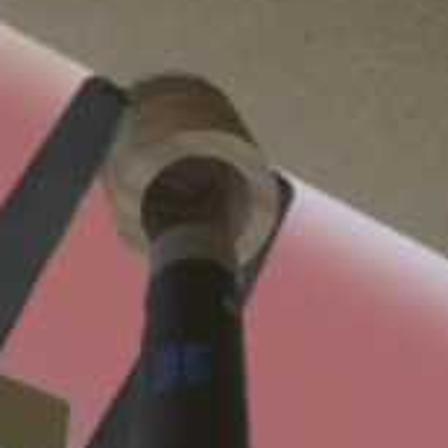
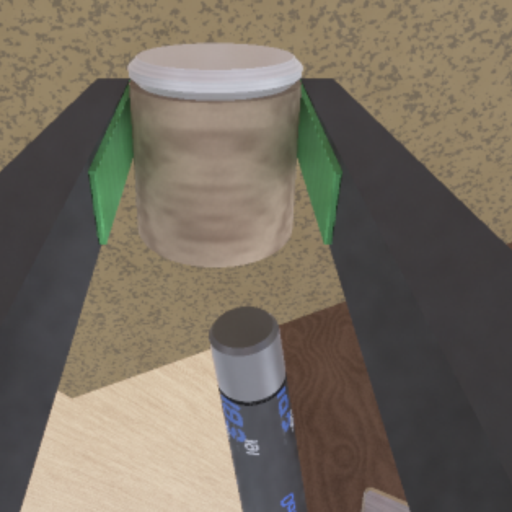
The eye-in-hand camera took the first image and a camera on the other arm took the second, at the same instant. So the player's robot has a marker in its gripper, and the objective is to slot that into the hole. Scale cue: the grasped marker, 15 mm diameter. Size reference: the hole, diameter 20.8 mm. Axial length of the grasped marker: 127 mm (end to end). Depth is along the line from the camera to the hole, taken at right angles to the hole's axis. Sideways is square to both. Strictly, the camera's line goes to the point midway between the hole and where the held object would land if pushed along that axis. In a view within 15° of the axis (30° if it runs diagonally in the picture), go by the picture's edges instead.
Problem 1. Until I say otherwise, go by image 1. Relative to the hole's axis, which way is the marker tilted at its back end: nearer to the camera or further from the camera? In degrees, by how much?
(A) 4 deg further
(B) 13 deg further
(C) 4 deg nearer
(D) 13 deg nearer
C
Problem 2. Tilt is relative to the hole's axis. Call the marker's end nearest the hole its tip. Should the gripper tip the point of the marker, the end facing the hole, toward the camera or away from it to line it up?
Toward the camera
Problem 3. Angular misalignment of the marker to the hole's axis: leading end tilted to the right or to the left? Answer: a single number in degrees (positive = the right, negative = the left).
10
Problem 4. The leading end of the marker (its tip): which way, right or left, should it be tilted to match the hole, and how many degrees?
Left, 10°
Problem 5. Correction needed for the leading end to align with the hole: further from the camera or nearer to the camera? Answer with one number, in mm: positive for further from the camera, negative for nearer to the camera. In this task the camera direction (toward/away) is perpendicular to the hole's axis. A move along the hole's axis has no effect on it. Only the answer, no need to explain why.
4.2
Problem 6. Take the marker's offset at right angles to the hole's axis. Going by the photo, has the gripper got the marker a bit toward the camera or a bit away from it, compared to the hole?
A bit toward the camera, 4.2 mm.
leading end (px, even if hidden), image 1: (193, 263)
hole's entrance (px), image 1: (197, 209)
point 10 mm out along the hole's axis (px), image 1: (208, 233)
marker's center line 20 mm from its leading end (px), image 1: (193, 325)
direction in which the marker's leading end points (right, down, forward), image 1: [0.02, -0.57, 0.82]
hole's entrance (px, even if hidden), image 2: (215, 220)
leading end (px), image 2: (242, 325)
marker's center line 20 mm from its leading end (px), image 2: (256, 404)
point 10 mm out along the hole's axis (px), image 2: (215, 263)
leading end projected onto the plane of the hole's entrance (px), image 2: (245, 222)
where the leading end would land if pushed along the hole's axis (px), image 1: (167, 199)
